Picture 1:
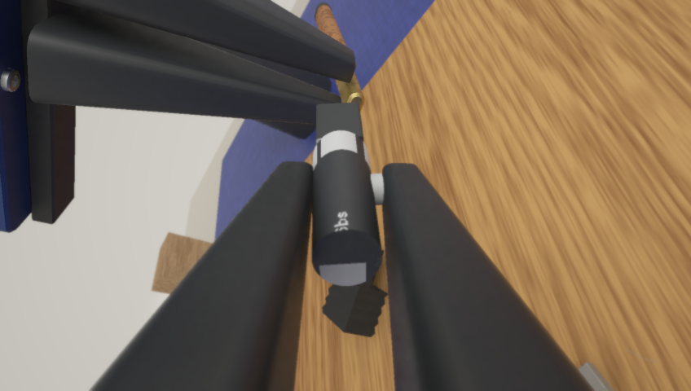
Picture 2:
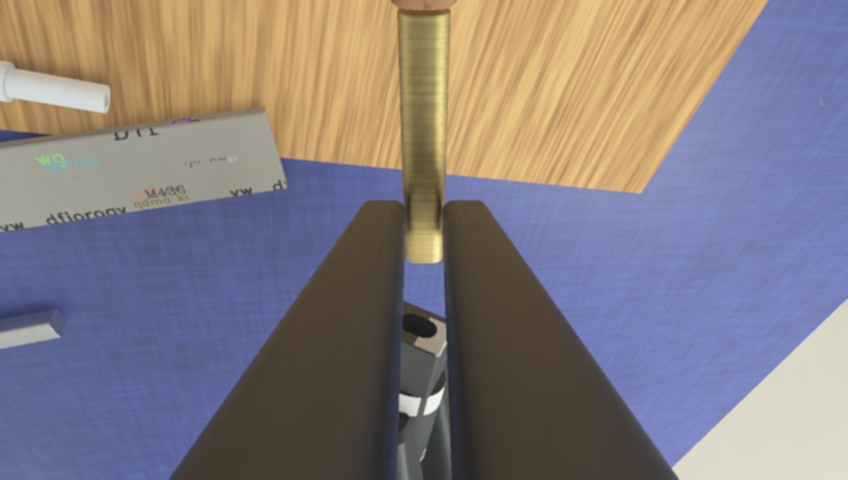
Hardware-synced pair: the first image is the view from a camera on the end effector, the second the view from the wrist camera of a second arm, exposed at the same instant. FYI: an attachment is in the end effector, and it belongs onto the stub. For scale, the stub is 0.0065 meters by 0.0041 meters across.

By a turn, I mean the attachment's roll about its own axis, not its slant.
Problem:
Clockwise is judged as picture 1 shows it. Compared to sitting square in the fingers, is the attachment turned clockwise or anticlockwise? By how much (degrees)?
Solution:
2° anticlockwise

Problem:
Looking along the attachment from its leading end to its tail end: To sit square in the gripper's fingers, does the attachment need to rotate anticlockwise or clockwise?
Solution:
anticlockwise

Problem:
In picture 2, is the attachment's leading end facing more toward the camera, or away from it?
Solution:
toward

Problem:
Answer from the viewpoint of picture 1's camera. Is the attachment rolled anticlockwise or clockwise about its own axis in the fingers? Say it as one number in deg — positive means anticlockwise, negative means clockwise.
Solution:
2

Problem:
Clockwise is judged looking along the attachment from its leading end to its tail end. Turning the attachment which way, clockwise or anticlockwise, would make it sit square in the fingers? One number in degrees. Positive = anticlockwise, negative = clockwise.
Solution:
2
